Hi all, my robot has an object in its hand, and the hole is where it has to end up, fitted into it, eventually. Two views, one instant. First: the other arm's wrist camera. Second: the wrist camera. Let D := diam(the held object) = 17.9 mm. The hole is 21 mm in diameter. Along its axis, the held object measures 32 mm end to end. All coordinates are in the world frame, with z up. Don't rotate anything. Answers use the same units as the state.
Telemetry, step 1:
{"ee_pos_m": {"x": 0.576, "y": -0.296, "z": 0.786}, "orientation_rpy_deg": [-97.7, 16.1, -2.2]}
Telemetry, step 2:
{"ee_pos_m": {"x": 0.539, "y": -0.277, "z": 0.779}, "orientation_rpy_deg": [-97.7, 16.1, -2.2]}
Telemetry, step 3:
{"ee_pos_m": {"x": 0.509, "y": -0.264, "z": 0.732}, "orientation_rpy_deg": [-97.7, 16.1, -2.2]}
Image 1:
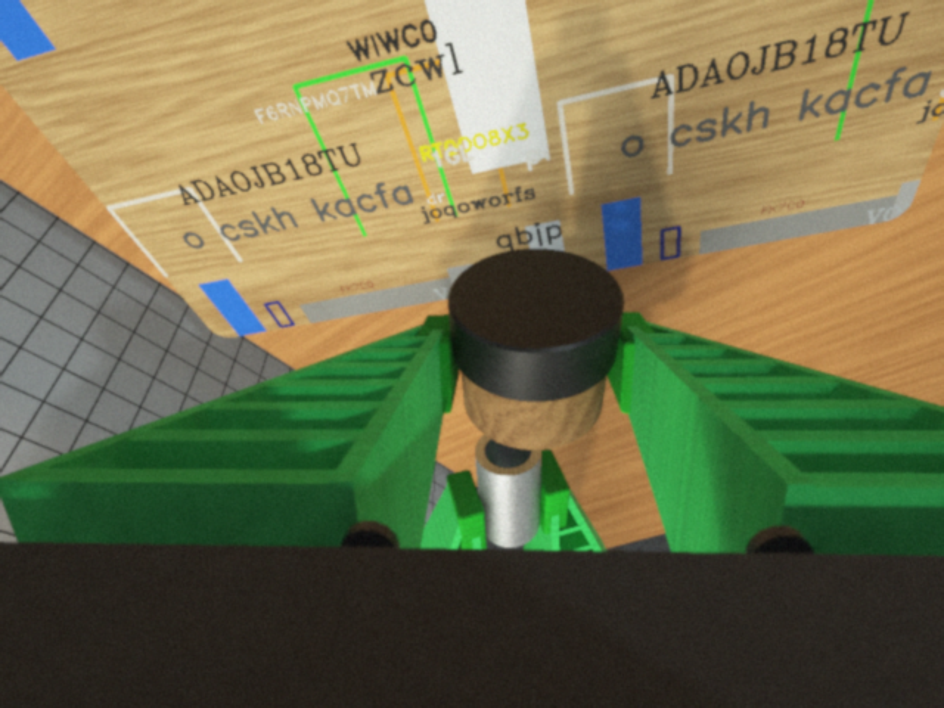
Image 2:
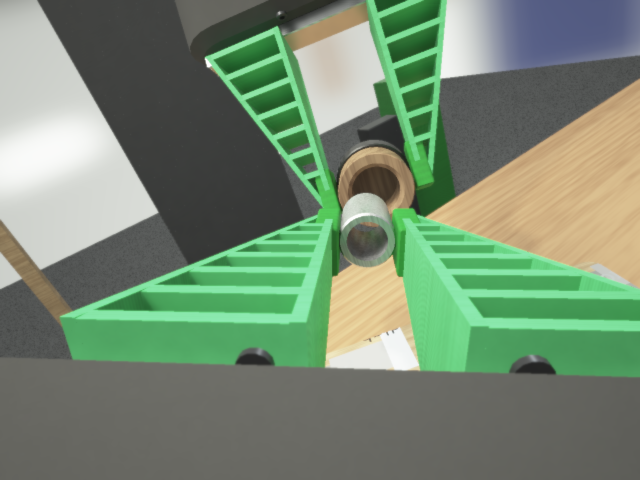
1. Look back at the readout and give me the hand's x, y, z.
{"x": 0.509, "y": -0.264, "z": 0.732}
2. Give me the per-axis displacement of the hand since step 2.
{"x": -0.030, "y": 0.013, "z": -0.047}
